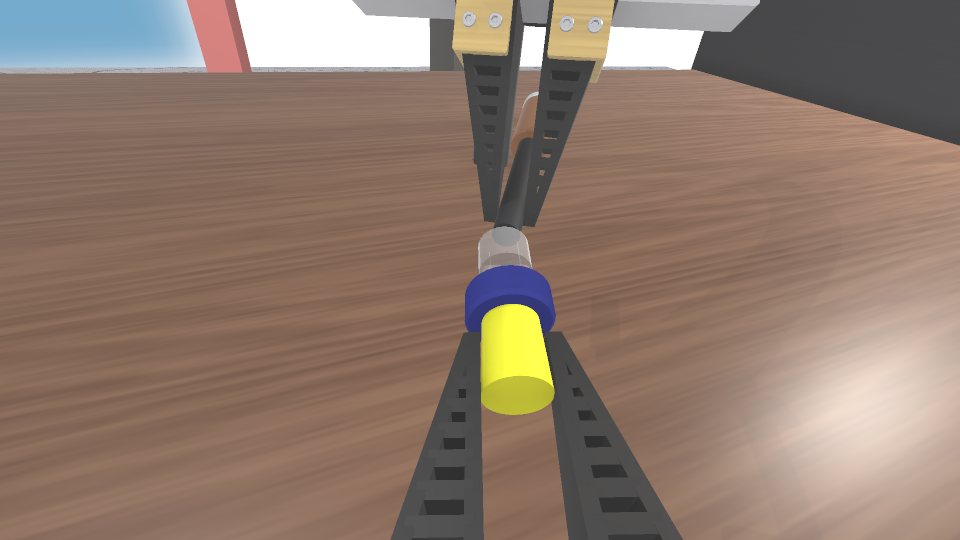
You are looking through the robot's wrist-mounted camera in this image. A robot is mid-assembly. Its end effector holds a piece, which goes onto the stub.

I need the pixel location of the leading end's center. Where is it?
[503, 246]

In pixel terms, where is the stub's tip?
[505, 235]

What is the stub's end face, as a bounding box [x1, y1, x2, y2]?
[491, 223, 520, 246]

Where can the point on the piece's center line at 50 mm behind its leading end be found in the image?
[516, 386]

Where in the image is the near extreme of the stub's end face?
[508, 224]

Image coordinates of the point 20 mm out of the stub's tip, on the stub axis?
[495, 276]

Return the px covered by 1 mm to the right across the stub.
3.1

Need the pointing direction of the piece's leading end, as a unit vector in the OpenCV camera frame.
[-0.02, -0.68, 0.73]

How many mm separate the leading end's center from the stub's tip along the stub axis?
6 mm

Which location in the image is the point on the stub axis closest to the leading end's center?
[503, 245]

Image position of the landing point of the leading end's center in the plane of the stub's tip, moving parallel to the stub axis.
[505, 235]

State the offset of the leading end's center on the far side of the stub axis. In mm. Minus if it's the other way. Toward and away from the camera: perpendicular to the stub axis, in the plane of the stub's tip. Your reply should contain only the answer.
0

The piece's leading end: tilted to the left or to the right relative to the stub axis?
Left
